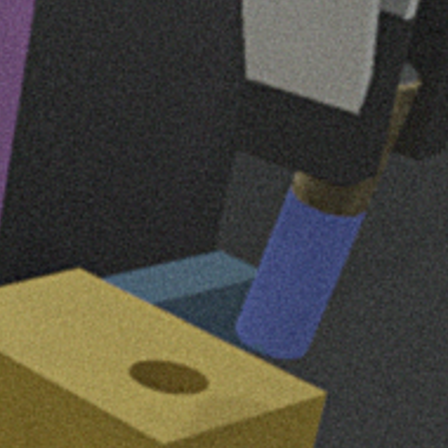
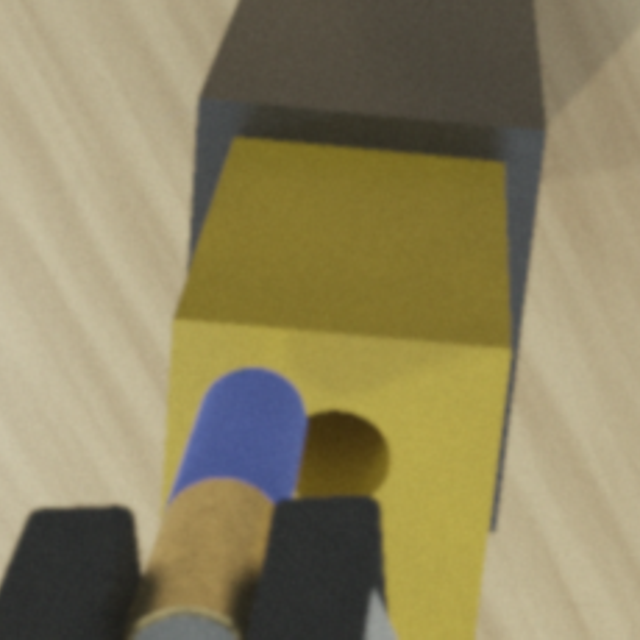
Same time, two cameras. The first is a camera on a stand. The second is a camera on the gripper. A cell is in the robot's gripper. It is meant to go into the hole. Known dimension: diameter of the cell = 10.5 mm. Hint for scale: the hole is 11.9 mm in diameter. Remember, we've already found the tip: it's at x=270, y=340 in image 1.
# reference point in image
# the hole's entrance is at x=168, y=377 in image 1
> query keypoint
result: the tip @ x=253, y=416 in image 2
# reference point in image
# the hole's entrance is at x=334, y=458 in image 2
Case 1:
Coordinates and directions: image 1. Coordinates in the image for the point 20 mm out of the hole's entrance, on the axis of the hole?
x=194, y=251
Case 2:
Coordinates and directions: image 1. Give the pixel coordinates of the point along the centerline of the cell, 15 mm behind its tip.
x=306, y=252
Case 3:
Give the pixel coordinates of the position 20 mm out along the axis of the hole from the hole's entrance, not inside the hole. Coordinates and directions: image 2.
x=316, y=589
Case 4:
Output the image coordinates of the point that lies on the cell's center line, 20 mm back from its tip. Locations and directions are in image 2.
x=227, y=515
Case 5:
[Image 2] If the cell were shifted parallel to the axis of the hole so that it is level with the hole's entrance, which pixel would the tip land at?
x=264, y=367
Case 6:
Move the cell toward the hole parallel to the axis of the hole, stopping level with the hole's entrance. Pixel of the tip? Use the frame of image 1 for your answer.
x=258, y=393
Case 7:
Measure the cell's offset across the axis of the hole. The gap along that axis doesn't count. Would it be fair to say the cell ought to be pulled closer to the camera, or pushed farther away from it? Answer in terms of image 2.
pushed
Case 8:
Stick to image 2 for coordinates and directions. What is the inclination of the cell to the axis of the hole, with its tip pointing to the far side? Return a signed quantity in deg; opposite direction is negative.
10
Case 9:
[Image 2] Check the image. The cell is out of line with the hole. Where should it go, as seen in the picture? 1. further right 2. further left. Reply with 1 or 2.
1
